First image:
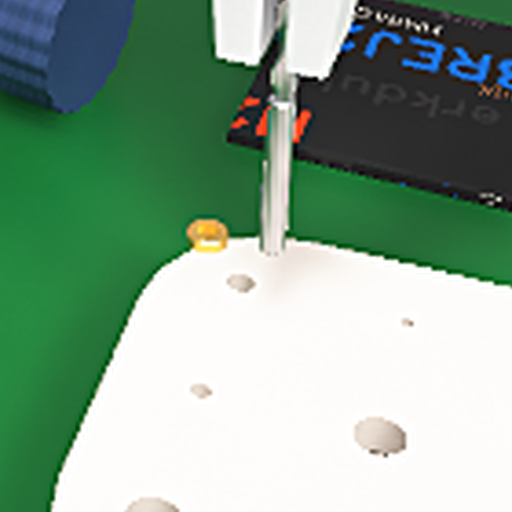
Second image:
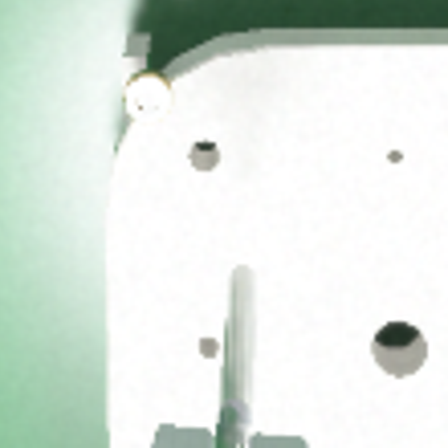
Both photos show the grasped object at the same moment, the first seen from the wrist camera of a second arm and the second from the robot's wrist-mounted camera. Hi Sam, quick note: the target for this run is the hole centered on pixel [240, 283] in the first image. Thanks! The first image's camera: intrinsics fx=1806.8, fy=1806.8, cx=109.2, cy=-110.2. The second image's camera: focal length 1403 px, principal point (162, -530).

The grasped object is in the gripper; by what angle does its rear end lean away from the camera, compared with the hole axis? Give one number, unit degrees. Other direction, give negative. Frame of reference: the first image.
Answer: -1
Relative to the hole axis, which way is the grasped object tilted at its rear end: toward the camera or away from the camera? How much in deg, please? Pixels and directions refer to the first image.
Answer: toward, 1°
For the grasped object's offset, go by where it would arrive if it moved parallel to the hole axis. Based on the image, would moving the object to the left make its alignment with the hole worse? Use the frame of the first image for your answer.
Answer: No
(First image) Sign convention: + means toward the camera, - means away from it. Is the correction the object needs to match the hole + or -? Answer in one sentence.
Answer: The correction is -.
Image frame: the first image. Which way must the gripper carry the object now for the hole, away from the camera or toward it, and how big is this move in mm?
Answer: Away from the camera, 7.9 mm.
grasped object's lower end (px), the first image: (271, 249)
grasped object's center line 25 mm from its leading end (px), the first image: (284, 80)
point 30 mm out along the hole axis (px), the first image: (264, 91)
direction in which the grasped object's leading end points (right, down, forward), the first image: [-0.02, 0.90, 0.44]
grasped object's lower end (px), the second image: (243, 278)
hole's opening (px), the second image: (204, 156)
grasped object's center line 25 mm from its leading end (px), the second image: (233, 438)
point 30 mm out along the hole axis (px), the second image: (197, 304)
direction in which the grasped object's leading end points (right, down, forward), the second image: [0.10, 0.00, 1.00]
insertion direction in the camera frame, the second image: [0.05, 0.02, 1.00]
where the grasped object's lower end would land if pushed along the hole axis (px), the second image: (243, 220)
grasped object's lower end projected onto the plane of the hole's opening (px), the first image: (261, 325)
